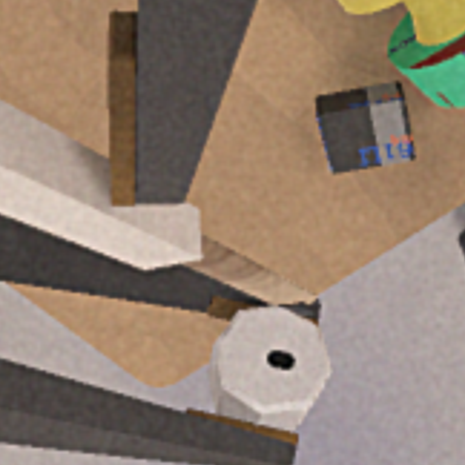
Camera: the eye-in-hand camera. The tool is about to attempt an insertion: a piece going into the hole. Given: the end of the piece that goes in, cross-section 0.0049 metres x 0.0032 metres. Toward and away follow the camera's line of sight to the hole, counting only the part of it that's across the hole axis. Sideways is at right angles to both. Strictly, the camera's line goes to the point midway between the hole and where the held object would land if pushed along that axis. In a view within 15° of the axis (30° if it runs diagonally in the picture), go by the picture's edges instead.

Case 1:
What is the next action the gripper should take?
Tilt the piece's back end 22.1° right and 26.0° farther from the camera, pivoting on its tip. Turn it 12.3° clockwise, as seen from its back end. Shift the piece 0.7 mm left and 0.7 mm farther from the camera. Then guide it straight in.
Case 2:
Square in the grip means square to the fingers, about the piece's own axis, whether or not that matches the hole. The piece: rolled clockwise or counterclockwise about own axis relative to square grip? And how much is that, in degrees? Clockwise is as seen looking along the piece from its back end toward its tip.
Hard to tell from this view: somewhere between 20.0° clockwise and 9.0° counterclockwise. I'd look again from closer, or from another side.
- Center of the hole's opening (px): [280, 359]
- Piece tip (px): [307, 305]
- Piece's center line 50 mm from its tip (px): [165, 236]
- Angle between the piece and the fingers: 33.7°
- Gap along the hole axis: 26.1 mm
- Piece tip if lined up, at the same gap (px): [304, 300]
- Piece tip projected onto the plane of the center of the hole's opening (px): [283, 364]
